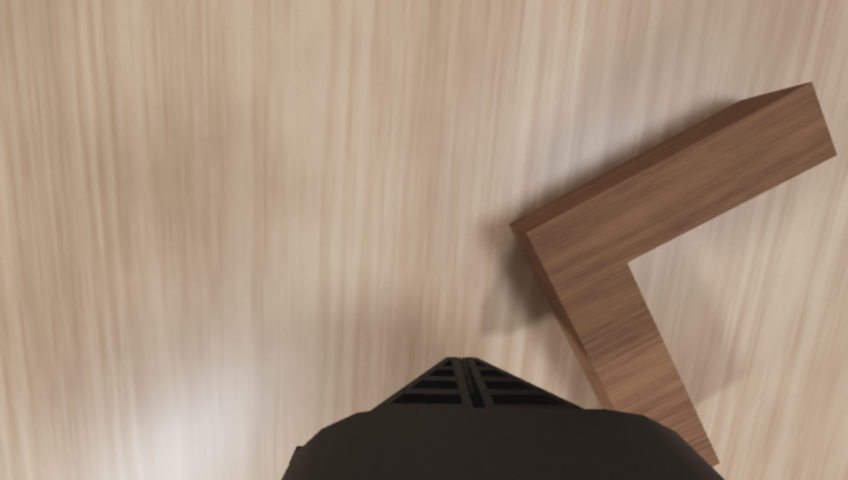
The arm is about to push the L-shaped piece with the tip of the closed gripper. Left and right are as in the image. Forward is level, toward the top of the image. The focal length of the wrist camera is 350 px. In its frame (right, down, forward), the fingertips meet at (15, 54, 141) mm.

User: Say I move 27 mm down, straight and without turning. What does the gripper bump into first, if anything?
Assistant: The table

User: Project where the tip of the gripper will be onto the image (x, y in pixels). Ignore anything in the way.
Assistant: (454, 342)

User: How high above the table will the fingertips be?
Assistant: -10 mm

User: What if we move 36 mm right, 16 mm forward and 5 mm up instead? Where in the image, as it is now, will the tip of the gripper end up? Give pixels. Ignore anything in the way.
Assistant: (558, 341)
